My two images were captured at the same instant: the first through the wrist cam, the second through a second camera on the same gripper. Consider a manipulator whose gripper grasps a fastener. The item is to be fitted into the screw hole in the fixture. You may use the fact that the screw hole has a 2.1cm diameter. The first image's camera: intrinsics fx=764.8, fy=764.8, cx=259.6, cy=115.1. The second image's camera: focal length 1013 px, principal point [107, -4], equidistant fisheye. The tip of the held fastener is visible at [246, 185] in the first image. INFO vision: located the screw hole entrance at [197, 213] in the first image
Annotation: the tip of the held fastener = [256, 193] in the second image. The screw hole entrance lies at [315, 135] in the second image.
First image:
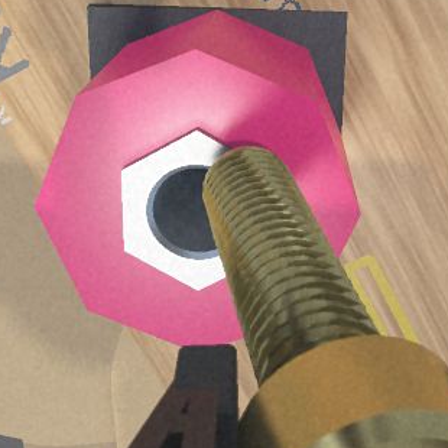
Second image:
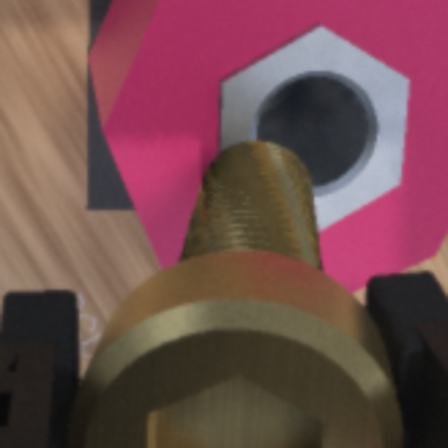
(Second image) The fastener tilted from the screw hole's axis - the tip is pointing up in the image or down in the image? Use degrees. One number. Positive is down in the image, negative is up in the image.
4
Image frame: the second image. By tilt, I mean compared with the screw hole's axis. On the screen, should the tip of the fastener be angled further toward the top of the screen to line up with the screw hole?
Yes
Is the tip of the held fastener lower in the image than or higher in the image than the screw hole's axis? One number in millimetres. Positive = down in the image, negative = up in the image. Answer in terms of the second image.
8.7
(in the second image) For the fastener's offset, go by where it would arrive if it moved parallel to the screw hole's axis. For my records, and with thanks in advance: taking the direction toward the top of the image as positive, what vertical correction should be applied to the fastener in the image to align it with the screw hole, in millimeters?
+8.7 mm
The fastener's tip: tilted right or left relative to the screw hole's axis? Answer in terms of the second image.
Right
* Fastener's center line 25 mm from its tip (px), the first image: [270, 242]
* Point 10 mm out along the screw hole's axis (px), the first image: [192, 231]
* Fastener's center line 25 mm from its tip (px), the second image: [252, 238]
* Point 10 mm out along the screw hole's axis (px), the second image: [330, 152]
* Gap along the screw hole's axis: 4.6 mm
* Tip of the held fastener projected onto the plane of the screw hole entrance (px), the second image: [250, 184]
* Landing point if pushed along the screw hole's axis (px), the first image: [247, 177]
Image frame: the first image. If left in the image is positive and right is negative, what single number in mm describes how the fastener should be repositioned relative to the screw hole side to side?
+9.6 mm
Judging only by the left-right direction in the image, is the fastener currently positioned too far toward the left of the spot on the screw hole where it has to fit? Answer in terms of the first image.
No
